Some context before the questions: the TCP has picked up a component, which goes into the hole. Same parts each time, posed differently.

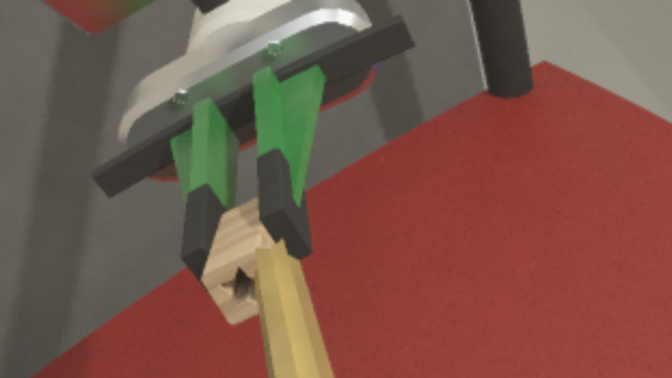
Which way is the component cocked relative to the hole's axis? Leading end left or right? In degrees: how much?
6.9° left

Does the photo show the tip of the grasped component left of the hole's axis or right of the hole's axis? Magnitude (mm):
5.2 mm right

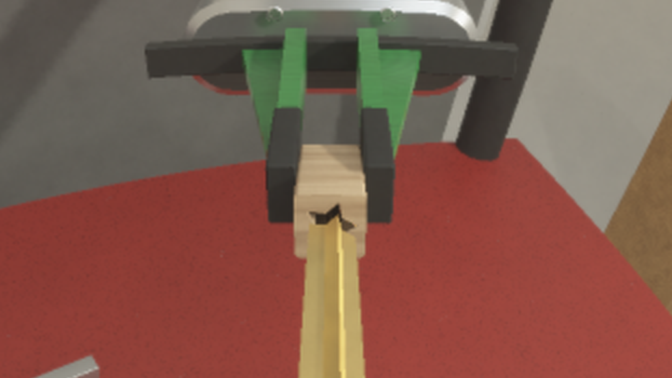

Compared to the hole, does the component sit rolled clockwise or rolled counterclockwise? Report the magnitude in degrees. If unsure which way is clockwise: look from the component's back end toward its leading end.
0.0°

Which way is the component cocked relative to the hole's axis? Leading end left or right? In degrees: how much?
0.0°

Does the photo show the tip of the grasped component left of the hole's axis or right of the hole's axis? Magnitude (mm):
0.0 mm

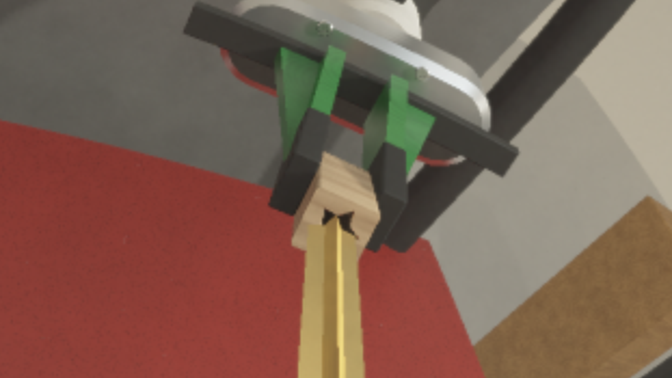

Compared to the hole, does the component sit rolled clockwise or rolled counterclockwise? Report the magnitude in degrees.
27.5° counterclockwise

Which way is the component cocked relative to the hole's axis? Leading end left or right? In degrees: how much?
0.9° right

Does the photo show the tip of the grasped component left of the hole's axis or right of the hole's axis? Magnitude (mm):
1.2 mm left

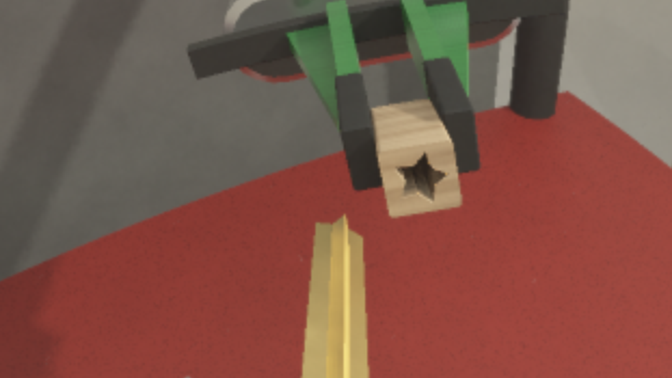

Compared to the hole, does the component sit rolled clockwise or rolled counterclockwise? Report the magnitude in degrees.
12.4° clockwise

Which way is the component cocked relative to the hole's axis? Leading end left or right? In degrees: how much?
0.7° right

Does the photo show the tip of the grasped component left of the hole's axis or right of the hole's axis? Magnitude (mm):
17.3 mm left

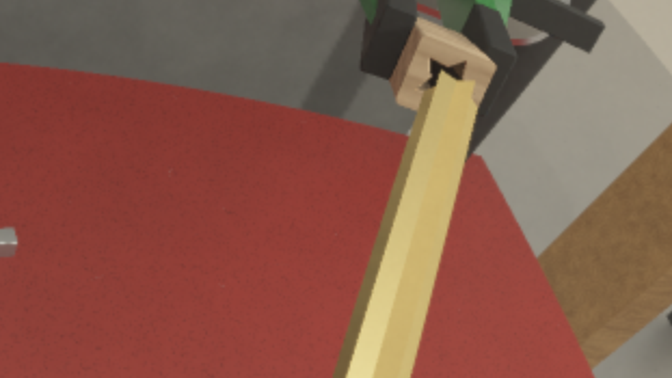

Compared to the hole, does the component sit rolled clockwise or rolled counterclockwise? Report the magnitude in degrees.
9.0° clockwise

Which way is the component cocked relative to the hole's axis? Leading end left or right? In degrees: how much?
15.1° right

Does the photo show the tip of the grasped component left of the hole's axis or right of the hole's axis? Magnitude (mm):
0.0 mm

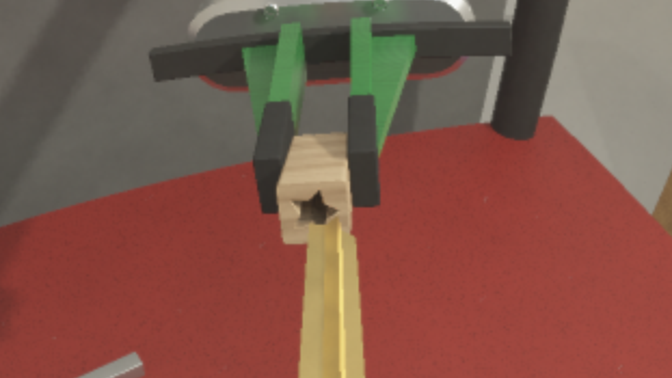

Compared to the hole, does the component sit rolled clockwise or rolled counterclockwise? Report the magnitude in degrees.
5.1° clockwise

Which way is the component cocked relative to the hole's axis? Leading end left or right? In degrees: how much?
2.3° left

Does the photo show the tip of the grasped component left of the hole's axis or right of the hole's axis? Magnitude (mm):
3.9 mm right

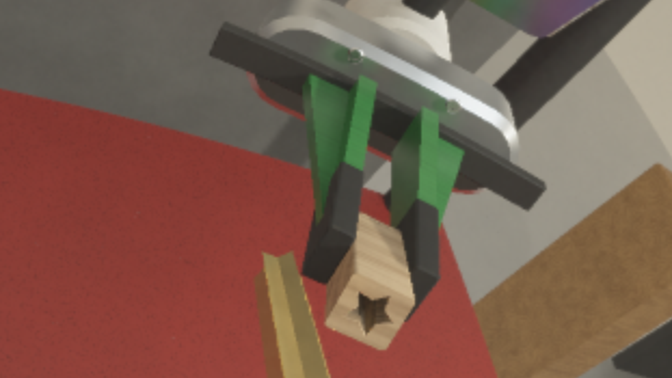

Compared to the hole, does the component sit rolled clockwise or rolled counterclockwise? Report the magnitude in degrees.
6.6° counterclockwise

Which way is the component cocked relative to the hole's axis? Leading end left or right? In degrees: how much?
7.6° left

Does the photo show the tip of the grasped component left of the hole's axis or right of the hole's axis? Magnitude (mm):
18.6 mm left
